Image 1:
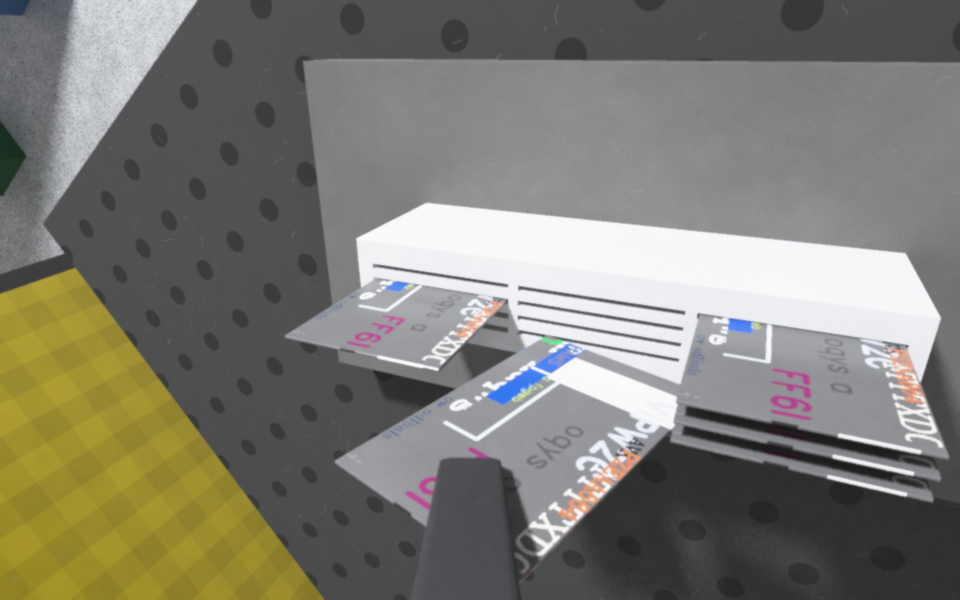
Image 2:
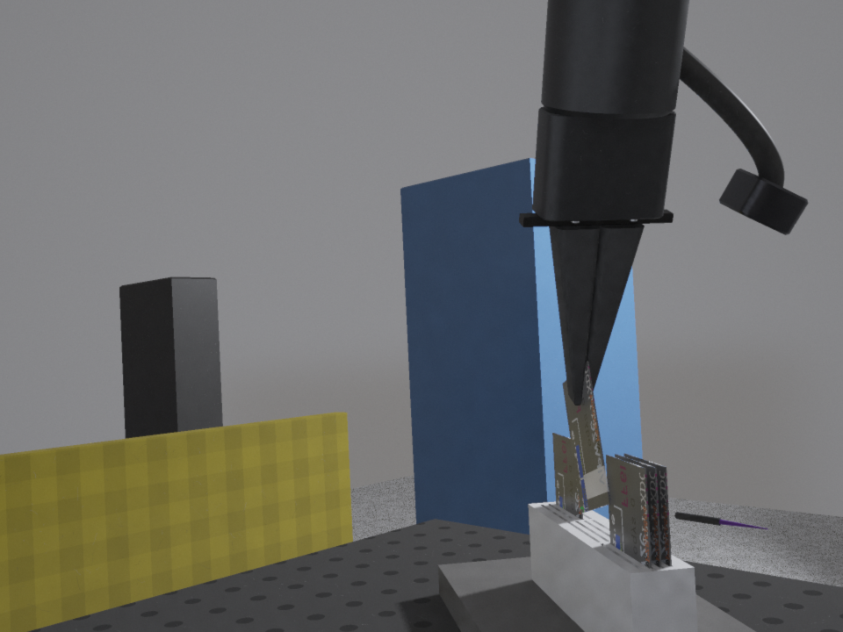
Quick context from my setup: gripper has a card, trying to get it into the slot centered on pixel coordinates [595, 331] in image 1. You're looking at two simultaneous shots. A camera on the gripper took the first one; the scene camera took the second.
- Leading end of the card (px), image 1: (619, 362)
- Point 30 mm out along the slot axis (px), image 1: (569, 373)
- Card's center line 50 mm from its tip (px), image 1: (519, 438)
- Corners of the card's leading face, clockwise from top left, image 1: (551, 336), (701, 391), (700, 394), (550, 338)
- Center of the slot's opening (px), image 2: (591, 530)
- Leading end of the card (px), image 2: (595, 509)
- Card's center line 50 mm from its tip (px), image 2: (583, 428)
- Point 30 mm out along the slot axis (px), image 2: (589, 482)
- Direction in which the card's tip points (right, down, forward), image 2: [0.08, 0.95, -0.32]
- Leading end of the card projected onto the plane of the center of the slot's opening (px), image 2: (596, 535)
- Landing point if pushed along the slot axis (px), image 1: (630, 340)
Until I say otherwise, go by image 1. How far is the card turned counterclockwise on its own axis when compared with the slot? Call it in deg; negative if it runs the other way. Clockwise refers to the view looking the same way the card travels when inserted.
-1
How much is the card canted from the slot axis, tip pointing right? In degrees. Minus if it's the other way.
16
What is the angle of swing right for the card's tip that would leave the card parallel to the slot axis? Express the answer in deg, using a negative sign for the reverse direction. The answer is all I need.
-16
